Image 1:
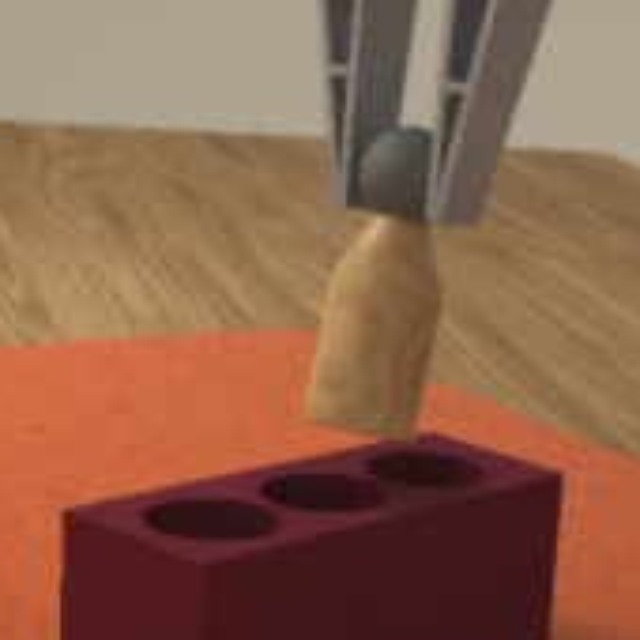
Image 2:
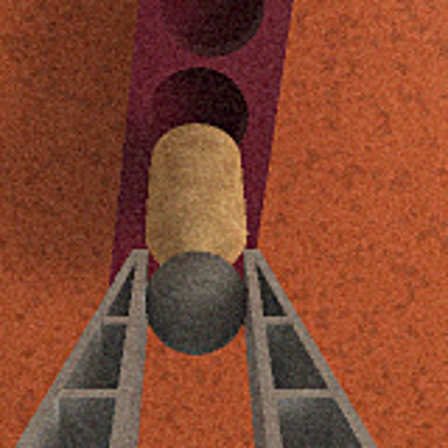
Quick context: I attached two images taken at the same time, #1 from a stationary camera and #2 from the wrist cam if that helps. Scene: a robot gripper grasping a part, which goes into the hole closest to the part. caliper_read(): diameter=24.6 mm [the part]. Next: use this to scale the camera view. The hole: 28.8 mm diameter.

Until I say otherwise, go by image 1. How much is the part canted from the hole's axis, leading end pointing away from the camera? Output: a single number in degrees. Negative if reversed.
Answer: -13.3

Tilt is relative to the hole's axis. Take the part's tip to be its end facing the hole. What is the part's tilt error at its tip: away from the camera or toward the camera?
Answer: The tip is off by 13.3° toward the camera.

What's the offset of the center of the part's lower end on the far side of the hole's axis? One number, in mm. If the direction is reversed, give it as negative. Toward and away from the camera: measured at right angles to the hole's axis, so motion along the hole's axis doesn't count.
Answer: +7.5

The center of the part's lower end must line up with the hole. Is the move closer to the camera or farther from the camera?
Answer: closer

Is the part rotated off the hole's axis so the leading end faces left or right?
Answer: left

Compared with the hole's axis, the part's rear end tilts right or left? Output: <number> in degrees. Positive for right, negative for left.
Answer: +8.8

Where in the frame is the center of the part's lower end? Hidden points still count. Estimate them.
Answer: (357, 431)

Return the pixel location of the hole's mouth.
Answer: (325, 492)

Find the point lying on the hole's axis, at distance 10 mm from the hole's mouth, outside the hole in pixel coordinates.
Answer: (327, 448)

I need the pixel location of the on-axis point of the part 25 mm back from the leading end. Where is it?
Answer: (381, 319)

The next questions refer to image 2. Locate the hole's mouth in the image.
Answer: (198, 116)

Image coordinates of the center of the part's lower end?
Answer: (196, 161)

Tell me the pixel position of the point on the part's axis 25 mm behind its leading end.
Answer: (196, 215)

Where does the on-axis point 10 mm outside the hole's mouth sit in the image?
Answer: (197, 125)

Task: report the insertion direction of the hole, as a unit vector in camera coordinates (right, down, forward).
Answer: [0.02, -0.23, 0.97]

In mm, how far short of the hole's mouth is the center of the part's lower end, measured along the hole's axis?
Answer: 12.0 mm

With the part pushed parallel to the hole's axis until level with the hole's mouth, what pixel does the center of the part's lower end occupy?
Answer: (196, 149)

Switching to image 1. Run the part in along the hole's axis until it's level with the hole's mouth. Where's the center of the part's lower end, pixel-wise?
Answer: (354, 484)
